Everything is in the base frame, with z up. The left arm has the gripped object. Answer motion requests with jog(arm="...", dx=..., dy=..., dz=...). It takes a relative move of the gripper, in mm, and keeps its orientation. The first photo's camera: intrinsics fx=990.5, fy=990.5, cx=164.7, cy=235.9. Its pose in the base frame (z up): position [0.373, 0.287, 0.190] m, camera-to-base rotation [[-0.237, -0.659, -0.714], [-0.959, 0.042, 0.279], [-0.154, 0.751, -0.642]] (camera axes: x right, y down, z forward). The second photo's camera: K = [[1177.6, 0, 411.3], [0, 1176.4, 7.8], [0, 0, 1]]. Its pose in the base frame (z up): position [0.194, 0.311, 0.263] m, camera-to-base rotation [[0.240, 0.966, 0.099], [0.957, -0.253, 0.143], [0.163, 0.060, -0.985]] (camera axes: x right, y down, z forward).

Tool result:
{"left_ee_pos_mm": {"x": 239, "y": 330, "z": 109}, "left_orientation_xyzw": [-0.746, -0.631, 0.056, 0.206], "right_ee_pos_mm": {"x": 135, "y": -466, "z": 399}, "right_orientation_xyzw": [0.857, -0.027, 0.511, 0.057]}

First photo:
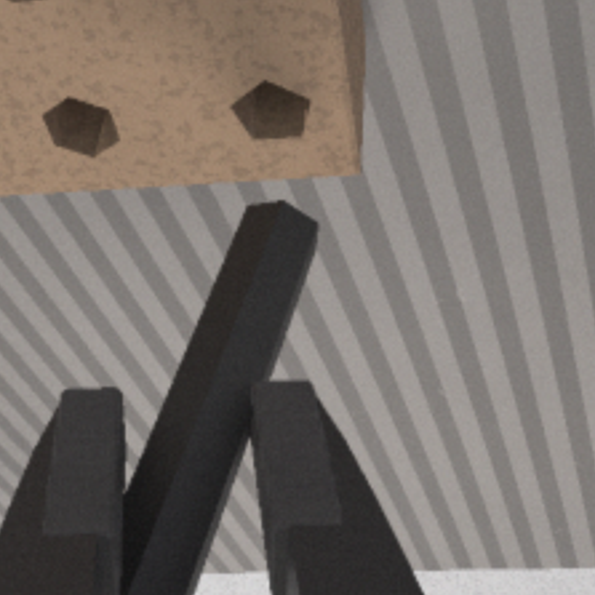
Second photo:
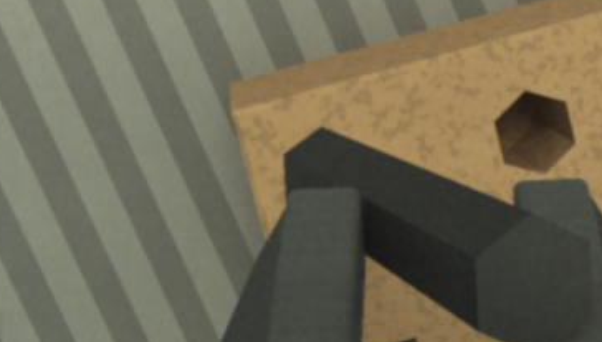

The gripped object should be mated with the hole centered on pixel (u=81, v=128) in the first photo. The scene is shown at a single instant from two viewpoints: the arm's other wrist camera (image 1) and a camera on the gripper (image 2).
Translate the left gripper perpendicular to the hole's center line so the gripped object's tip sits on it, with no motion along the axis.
jog(arm="left", dx=9, dy=42, dz=0)
